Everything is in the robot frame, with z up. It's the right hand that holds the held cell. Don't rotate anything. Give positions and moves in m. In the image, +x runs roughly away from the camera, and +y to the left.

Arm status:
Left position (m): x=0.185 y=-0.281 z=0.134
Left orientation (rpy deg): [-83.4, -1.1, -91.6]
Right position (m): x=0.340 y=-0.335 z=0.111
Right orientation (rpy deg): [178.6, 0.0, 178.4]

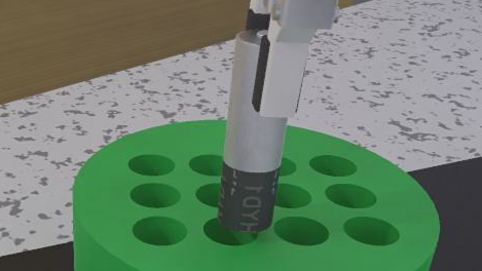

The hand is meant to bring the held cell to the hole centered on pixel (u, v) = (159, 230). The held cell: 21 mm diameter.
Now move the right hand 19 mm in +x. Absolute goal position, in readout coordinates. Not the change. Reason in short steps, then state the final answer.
Now at x=0.340 y=-0.335 z=0.111
Move by x=0.019 y=0.000 z=0.000
x: 0.340 + 0.019 = 0.359
y: -0.335 + 0.000 = -0.335
z: 0.111 + 0.000 = 0.111
Final answer: x=0.359 y=-0.335 z=0.111

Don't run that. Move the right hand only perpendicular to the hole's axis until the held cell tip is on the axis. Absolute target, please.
x=0.340 y=-0.303 z=0.111
